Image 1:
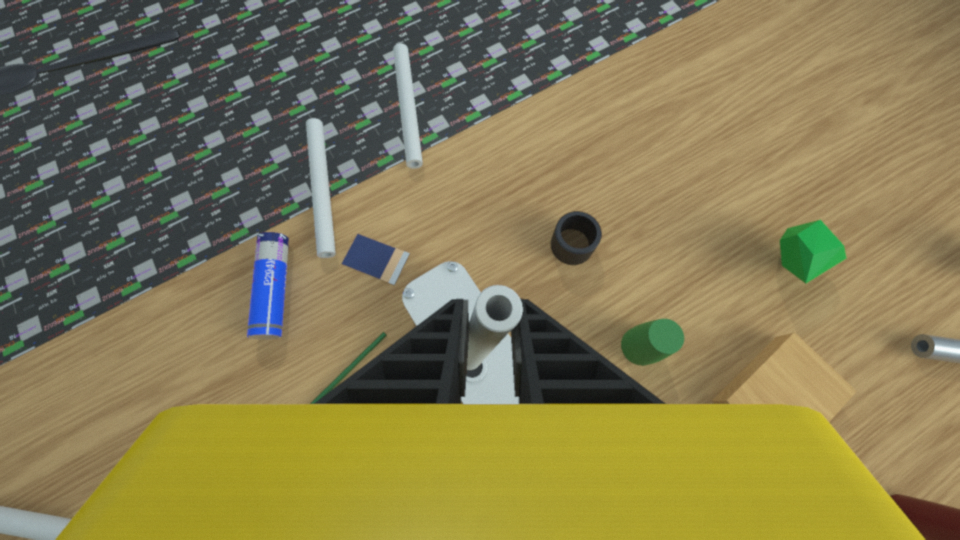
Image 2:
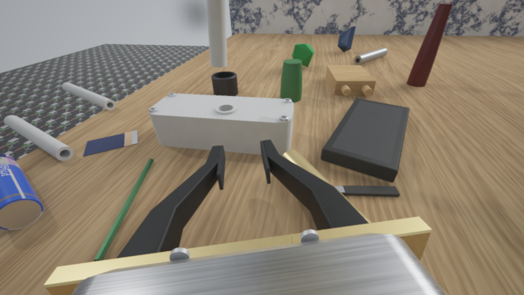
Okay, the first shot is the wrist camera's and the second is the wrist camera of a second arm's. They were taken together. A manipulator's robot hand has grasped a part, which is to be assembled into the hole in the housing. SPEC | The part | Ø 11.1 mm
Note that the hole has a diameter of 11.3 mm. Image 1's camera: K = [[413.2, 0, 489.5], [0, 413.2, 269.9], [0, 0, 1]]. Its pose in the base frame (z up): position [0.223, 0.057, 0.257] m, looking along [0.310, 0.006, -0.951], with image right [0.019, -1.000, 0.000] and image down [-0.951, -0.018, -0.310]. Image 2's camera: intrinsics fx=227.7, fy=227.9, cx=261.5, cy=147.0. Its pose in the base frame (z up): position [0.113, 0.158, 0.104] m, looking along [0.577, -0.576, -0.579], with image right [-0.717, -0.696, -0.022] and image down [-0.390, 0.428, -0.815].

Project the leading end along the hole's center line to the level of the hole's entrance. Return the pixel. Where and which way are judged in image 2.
(224, 107)

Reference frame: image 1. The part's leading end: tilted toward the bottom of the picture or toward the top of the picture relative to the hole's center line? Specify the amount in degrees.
0°

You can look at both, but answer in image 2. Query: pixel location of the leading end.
(218, 65)

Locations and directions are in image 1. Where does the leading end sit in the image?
(469, 357)

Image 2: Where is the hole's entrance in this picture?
(225, 107)

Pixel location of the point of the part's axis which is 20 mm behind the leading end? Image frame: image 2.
(217, 32)

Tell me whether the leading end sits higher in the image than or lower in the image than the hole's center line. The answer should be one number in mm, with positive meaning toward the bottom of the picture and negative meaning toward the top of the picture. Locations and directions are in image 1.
-1.6

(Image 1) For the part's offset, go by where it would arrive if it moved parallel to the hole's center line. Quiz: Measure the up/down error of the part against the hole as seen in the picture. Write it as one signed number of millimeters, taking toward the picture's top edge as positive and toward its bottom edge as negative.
+1.6 mm

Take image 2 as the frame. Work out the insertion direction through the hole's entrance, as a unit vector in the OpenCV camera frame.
[0.02, 0.82, 0.58]

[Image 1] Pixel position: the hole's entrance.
(472, 367)

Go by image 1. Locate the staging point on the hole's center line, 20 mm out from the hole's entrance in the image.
(470, 363)

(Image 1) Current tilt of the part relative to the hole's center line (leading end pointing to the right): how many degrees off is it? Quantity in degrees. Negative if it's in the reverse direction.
-6

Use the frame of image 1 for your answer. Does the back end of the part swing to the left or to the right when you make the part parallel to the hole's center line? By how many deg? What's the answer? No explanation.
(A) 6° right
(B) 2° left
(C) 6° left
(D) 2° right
C

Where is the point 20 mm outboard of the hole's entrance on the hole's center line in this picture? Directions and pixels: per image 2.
(222, 81)

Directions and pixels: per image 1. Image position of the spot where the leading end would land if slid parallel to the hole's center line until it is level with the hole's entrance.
(472, 363)

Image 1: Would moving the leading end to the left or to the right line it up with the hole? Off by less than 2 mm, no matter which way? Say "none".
none

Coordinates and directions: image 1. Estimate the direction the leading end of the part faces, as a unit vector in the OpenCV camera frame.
[-0.11, 0.31, 0.94]
